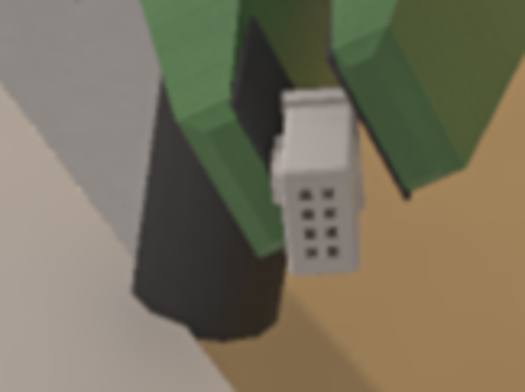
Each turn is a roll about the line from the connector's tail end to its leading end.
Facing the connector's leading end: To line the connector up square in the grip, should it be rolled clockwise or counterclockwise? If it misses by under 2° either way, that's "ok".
counterclockwise
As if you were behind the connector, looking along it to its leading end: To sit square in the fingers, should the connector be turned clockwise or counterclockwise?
clockwise
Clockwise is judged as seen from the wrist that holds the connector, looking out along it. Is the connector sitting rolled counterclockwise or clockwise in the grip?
counterclockwise
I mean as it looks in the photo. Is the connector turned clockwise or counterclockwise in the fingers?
clockwise
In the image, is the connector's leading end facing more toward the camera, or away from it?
toward
